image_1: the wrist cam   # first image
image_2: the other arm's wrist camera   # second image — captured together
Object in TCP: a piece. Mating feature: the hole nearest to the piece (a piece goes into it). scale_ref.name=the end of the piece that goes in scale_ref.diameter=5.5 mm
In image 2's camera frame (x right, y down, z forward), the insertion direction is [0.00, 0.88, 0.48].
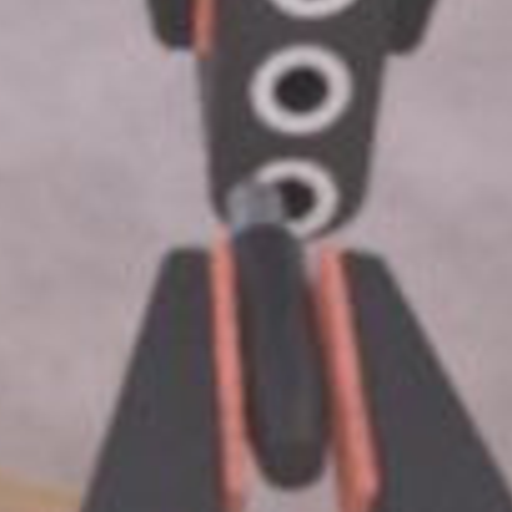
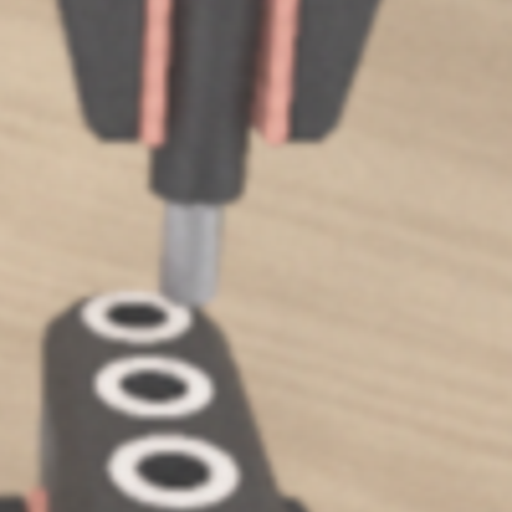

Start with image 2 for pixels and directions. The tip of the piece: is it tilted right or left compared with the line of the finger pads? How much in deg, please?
0°
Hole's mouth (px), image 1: [289, 199]
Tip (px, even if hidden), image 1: [253, 197]
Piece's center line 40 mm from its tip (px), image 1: [292, 465]
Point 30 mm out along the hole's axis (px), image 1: [322, 384]
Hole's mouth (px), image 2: [136, 315]
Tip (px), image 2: [186, 299]
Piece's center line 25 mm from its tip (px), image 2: [208, 33]
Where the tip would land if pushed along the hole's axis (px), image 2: [184, 325]
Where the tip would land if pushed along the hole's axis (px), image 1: [251, 183]
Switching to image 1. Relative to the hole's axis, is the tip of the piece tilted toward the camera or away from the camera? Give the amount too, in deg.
0°
